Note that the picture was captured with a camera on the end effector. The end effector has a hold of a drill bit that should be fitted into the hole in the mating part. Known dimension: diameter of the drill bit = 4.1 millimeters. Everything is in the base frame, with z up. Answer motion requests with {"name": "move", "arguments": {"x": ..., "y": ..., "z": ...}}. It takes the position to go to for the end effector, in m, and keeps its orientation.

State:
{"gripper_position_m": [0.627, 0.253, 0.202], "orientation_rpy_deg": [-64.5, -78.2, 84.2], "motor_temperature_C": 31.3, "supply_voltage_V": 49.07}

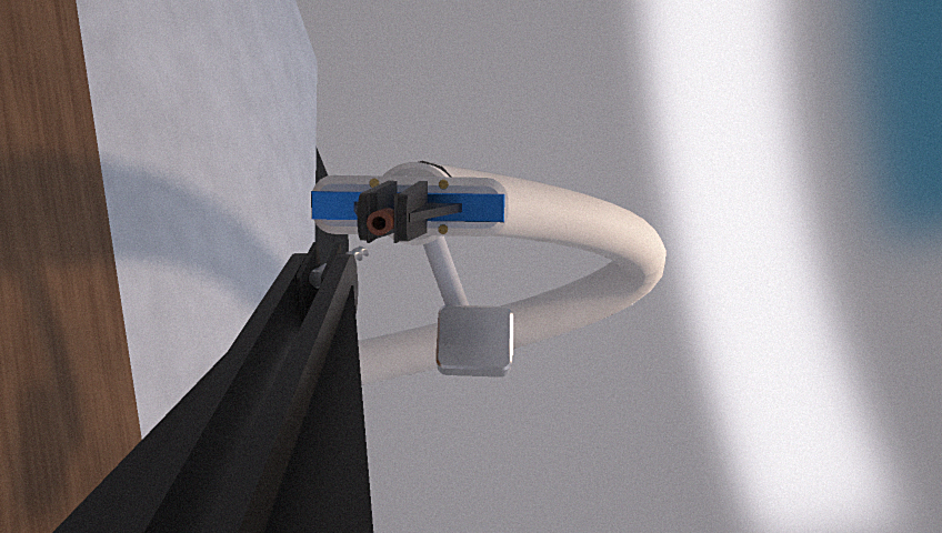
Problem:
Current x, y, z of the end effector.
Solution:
[0.627, 0.253, 0.202]

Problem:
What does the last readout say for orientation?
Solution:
[-64.5, -78.2, 84.2]
